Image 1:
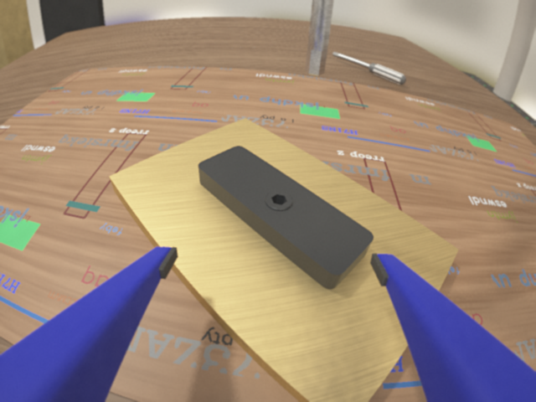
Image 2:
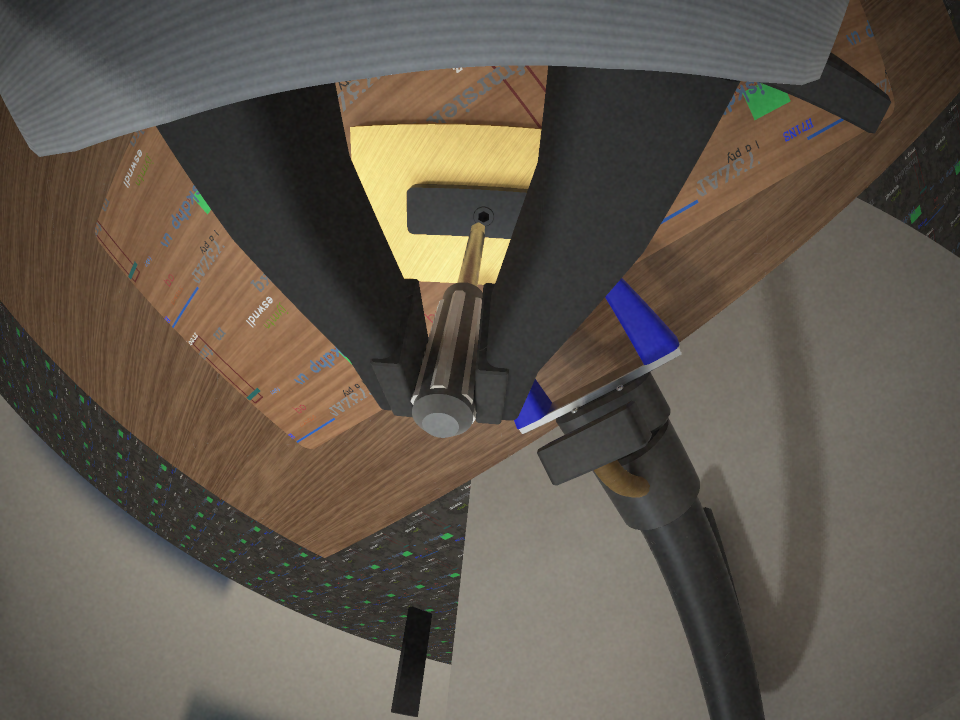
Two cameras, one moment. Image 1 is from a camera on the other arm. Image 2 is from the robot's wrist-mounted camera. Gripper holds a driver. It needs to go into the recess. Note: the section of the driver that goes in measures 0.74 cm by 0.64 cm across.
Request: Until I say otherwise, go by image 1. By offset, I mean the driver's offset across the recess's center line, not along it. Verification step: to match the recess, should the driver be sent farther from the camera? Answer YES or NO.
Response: NO
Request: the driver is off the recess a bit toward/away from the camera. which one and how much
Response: away, 9 mm
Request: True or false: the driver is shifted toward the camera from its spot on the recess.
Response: False
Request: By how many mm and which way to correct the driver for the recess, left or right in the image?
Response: 7 mm left
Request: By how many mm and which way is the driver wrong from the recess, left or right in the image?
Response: 7 mm right
